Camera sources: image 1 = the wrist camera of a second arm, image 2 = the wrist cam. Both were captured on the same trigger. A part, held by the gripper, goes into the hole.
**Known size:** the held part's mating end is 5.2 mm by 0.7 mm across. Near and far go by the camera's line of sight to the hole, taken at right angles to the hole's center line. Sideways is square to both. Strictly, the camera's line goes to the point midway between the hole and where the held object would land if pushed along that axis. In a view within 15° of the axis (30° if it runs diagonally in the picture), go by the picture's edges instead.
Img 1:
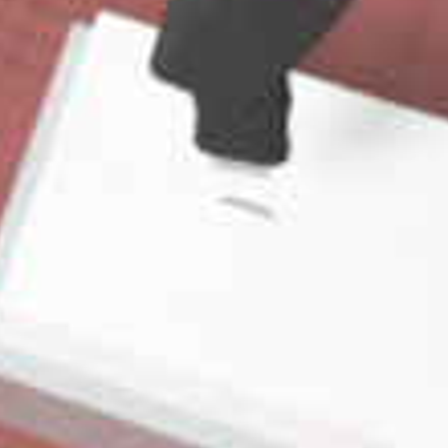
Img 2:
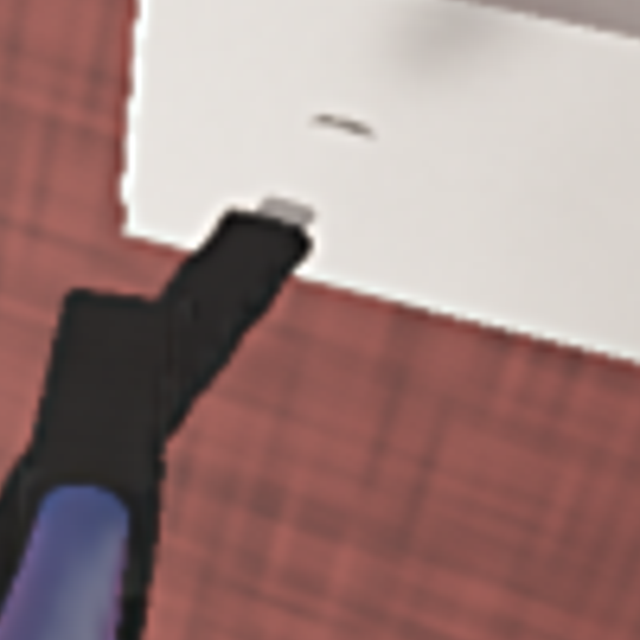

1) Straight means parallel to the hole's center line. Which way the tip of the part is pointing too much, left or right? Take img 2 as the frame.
It points too much to the right.
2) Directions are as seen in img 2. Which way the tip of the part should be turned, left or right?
It should be turned to the left.
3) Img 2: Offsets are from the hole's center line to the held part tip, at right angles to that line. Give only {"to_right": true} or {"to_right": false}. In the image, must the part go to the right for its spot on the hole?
{"to_right": true}
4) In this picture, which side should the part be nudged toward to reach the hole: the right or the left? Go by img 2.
It should be nudged toward the right.
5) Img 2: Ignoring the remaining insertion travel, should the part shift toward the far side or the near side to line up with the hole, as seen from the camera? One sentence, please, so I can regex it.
It should shift toward the near side.
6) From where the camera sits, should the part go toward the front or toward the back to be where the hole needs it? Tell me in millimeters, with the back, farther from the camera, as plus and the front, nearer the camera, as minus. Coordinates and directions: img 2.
-2.6 mm
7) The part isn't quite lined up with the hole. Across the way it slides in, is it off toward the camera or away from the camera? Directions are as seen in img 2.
away
